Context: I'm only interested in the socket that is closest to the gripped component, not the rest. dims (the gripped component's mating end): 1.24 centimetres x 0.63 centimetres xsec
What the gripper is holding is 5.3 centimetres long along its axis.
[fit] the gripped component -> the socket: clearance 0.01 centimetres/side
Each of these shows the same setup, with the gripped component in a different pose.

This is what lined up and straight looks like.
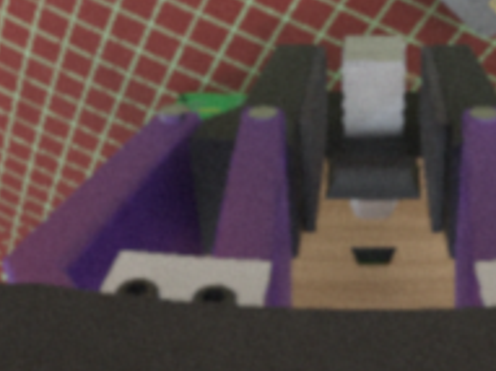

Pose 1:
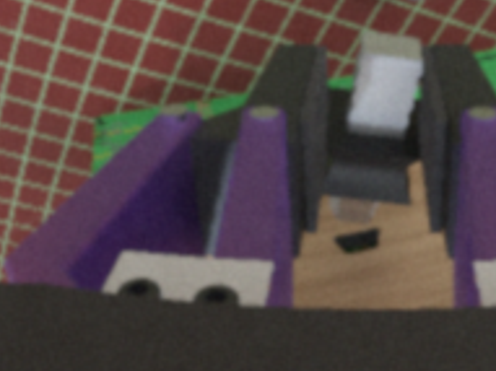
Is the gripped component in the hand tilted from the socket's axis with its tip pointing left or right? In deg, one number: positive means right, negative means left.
-10.3

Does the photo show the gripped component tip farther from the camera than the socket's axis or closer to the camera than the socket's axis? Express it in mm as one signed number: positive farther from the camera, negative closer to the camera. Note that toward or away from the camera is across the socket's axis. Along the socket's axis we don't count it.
1
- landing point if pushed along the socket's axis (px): [353, 239]

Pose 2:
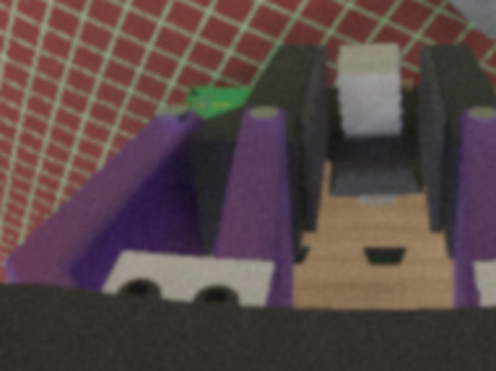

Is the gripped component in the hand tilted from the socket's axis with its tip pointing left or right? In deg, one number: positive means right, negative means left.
2.5

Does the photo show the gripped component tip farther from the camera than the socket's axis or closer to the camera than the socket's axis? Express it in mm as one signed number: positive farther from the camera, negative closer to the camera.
3
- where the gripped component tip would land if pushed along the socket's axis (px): [377, 248]

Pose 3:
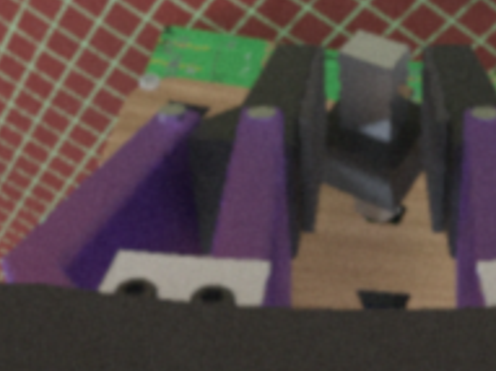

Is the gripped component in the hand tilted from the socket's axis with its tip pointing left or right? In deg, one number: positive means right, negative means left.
9.6
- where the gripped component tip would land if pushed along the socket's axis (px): [373, 211]

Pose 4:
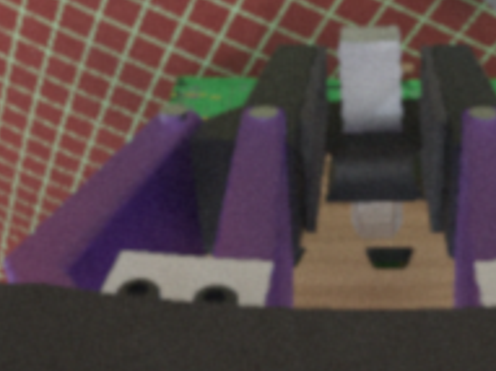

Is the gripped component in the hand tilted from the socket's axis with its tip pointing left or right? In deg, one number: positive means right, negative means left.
2.5

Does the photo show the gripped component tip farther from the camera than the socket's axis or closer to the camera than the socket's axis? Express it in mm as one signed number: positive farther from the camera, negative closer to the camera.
1
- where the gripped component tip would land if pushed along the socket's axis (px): [377, 255]

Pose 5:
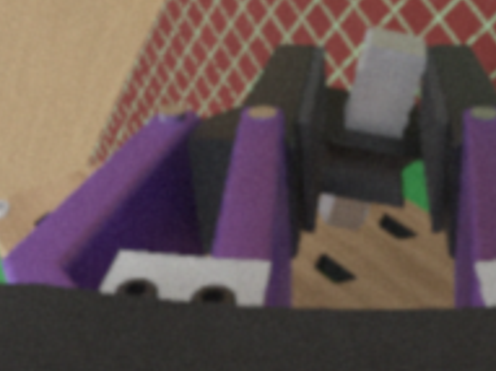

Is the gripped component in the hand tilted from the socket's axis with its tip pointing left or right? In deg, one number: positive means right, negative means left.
-4.8

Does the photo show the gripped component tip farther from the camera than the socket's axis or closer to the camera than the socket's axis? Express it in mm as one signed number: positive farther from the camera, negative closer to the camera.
-2
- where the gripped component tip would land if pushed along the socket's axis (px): [331, 275]

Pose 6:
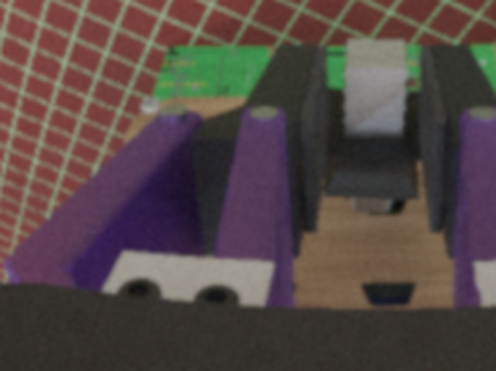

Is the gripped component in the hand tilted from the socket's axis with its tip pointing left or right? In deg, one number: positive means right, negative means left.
-0.8

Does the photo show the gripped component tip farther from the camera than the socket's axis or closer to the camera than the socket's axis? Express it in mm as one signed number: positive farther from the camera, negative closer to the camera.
0
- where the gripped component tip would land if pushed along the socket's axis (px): [370, 204]

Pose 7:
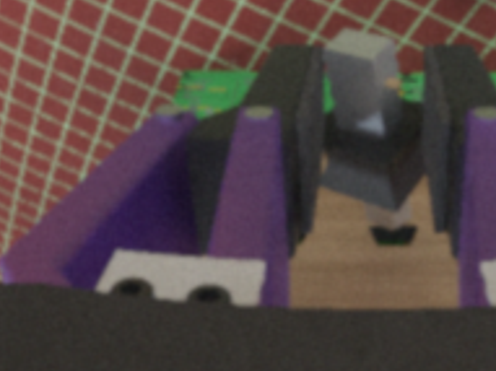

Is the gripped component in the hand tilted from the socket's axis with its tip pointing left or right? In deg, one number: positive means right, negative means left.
7.2

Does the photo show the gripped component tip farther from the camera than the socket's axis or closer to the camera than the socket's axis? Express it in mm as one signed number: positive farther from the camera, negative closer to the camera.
0
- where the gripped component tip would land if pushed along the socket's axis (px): [385, 235]
